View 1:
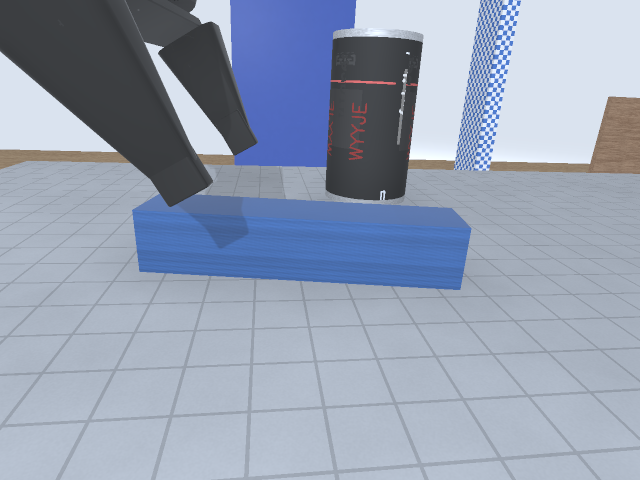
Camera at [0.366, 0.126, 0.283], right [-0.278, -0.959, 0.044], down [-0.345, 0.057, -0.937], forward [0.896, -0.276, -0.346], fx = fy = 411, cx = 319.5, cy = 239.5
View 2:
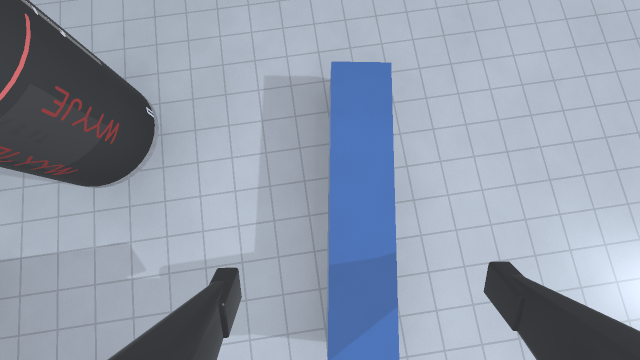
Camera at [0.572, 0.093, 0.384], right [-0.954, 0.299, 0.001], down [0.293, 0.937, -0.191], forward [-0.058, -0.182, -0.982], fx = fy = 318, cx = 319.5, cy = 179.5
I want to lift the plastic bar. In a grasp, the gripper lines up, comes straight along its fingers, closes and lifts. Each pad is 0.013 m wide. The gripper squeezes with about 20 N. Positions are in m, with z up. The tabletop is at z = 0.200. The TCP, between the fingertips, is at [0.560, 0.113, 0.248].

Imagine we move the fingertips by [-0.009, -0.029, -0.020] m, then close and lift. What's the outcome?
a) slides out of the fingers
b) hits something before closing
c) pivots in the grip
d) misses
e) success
e
